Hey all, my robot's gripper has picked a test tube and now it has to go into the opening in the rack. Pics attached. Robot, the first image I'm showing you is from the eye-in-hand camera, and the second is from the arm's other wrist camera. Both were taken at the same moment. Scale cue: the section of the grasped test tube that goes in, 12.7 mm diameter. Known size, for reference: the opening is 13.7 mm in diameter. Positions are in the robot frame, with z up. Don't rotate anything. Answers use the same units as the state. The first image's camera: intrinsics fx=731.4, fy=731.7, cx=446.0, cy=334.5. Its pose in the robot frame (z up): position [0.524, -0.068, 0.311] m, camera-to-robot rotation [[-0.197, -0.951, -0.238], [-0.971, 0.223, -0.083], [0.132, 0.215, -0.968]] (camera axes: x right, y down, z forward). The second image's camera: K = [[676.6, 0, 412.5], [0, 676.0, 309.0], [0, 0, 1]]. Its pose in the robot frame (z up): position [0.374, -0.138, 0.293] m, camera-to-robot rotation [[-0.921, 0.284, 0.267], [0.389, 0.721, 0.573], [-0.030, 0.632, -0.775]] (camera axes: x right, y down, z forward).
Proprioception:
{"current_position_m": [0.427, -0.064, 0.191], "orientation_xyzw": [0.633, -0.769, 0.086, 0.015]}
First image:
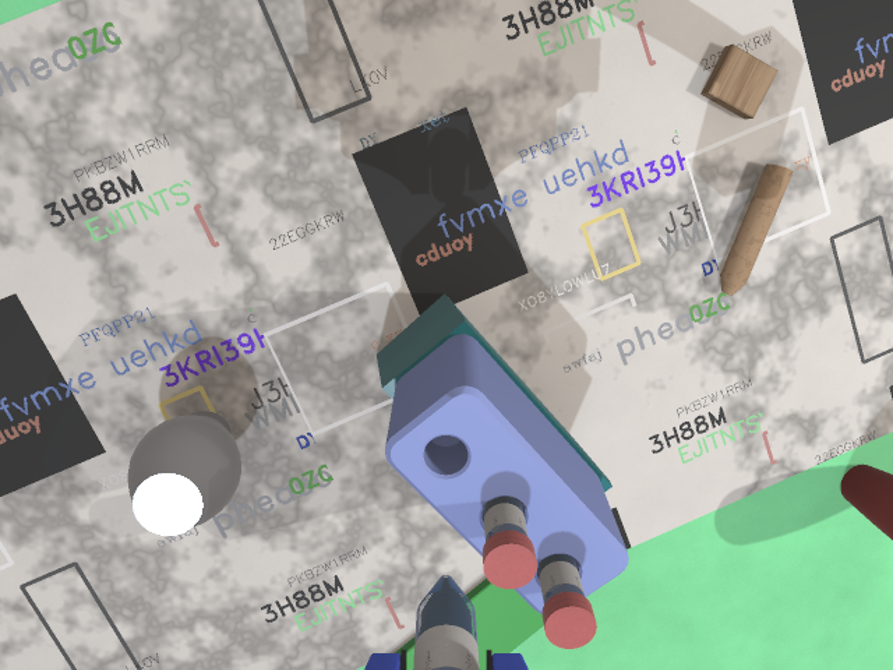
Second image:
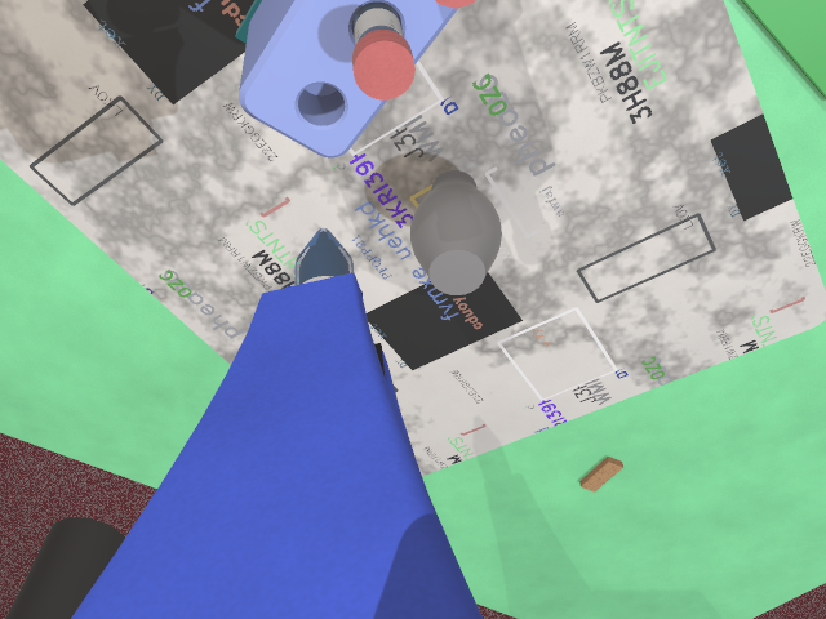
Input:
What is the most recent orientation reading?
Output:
[0.633, -0.769, 0.086, 0.015]
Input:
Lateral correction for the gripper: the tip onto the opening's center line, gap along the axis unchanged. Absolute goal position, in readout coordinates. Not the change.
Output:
[0.427, -0.064, 0.191]
